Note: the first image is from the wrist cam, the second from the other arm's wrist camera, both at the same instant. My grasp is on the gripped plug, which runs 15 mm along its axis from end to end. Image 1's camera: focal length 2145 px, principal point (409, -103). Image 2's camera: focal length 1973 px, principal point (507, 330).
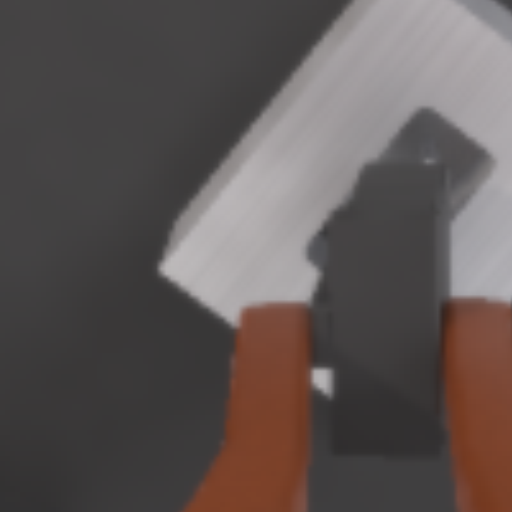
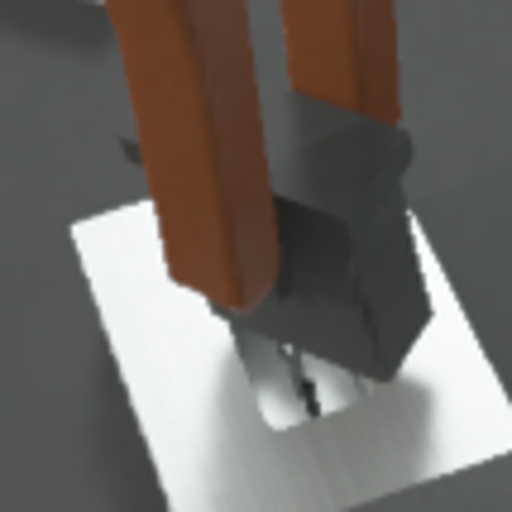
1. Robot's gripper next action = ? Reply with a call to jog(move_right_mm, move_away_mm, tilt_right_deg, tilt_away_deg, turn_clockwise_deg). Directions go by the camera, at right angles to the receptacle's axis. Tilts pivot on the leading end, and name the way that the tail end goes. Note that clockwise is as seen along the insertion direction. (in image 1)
jog(-0.5, -2.3, 4, 3, 39)
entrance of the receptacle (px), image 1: (399, 208)
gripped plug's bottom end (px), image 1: (406, 255)
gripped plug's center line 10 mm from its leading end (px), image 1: (392, 307)
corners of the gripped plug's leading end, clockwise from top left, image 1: (361, 160), (450, 161), (451, 349), (363, 347)
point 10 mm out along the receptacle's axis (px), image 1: (397, 265)
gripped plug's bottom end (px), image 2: (322, 315)
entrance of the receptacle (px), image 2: (288, 329)
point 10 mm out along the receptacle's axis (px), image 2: (264, 214)
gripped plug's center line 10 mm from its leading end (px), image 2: (284, 202)
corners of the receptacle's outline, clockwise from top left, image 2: (202, 267), (304, 233), (379, 395), (271, 433)
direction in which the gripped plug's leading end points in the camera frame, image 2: [0.12, 0.57, 0.81]
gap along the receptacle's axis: 2 mm
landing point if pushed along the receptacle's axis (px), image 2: (326, 338)
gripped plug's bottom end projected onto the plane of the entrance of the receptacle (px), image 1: (406, 243)
